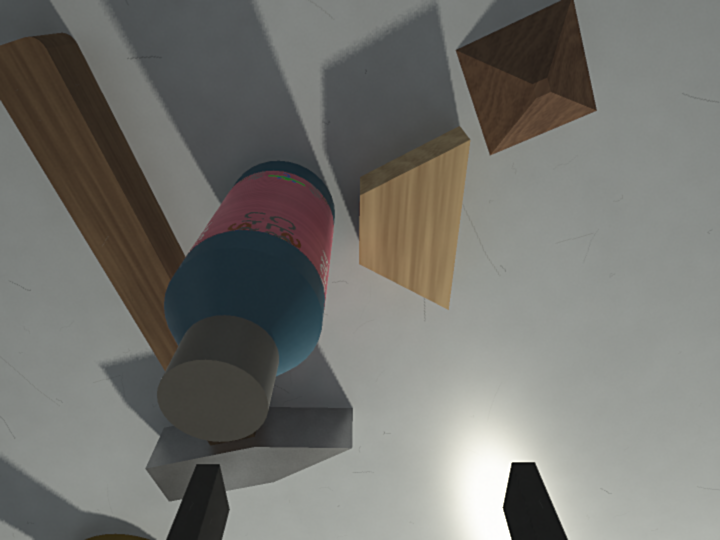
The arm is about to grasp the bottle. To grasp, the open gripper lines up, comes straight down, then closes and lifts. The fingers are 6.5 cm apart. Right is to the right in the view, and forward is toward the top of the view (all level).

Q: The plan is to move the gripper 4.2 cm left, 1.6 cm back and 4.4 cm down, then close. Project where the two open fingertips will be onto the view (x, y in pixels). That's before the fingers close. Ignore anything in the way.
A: (135, 401) and (335, 400)

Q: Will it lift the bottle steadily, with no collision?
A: No.

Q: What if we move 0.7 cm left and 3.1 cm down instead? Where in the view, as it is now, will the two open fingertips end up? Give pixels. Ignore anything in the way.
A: (227, 392) and (454, 390)

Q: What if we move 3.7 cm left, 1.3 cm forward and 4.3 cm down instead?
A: (127, 333) and (347, 331)

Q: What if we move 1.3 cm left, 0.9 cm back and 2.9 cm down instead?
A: (209, 422) and (432, 421)

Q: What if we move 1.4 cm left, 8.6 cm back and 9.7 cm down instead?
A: (268, 428) and (401, 427)

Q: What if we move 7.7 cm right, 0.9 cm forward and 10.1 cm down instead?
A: (474, 253) and (636, 251)

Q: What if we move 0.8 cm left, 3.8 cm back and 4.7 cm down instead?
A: (247, 441) and (432, 440)
